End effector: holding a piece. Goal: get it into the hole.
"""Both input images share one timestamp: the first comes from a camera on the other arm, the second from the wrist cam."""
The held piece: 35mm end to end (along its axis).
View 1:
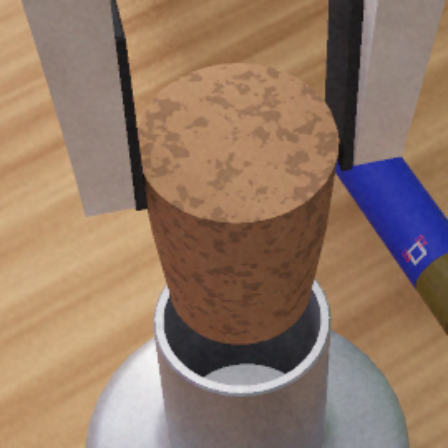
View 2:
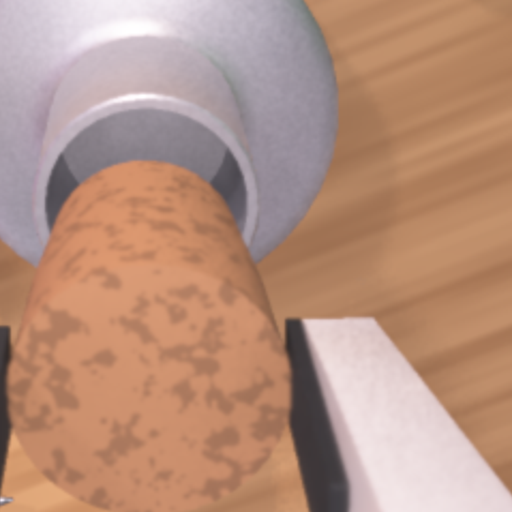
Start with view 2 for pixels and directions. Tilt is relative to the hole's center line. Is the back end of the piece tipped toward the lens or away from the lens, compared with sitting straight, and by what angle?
Away from the lens, 3°
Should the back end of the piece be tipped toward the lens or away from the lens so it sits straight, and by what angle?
Toward the lens, 3°
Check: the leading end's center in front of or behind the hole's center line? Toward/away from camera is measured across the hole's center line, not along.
behind
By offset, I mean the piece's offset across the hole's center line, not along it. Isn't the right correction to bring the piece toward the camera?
Yes
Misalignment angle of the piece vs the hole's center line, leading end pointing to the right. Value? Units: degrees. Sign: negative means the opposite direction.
0
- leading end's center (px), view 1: (240, 282)
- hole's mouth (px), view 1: (242, 317)
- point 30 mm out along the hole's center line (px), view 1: (237, 200)
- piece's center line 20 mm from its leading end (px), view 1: (238, 205)
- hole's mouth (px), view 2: (146, 206)
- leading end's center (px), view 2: (145, 248)
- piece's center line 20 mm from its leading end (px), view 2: (147, 324)
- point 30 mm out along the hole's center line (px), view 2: (149, 299)
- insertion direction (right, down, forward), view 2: [-0.01, -0.33, 0.95]
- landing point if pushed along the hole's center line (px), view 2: (144, 215)
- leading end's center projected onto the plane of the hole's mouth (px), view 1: (241, 324)
